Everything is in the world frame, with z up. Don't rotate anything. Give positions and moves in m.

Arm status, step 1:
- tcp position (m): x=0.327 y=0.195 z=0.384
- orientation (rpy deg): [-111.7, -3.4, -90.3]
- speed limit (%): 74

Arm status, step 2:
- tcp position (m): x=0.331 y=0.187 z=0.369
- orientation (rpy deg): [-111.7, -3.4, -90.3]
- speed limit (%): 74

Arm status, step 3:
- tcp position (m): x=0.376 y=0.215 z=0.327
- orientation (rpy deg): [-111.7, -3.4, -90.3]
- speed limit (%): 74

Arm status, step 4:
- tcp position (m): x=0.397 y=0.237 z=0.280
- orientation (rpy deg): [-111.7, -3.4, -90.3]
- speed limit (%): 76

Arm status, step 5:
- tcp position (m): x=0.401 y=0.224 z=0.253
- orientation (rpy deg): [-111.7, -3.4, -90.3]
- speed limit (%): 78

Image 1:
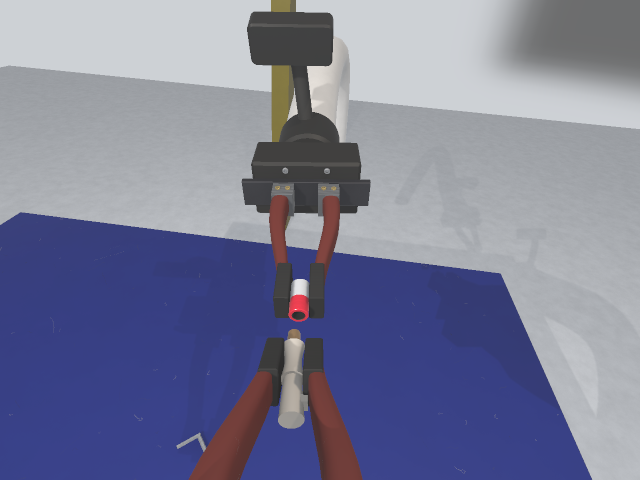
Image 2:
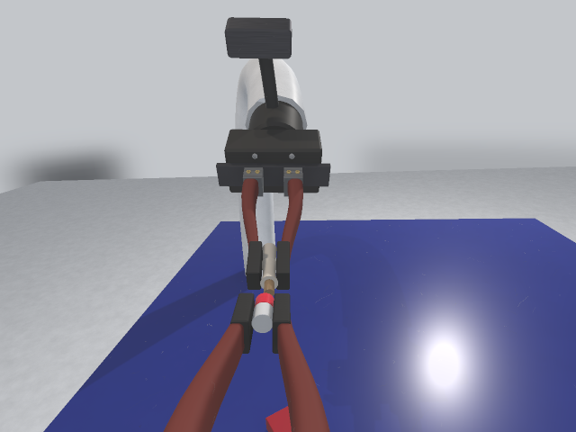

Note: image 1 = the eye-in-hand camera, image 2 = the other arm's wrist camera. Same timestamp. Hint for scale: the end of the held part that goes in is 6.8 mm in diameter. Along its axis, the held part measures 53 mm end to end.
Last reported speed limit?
78%
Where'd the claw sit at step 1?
x=0.327 y=0.195 z=0.384
